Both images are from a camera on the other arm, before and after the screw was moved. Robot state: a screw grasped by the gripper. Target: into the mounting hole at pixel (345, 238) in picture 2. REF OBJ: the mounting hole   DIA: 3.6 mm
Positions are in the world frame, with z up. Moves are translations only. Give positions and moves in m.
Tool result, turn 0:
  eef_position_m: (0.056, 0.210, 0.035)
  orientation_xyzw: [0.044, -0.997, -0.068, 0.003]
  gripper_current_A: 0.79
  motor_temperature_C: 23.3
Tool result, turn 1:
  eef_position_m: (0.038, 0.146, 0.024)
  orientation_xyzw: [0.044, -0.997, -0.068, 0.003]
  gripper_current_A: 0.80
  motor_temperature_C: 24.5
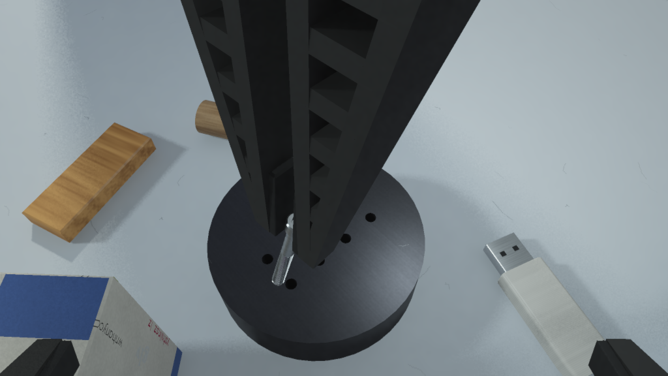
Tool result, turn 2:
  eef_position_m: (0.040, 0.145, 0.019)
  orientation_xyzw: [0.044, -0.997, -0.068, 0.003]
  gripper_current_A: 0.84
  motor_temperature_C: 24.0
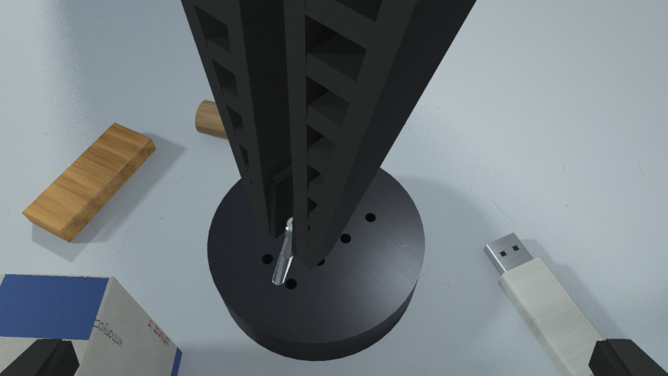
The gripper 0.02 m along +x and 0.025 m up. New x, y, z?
(0.060, 0.145, 0.044)
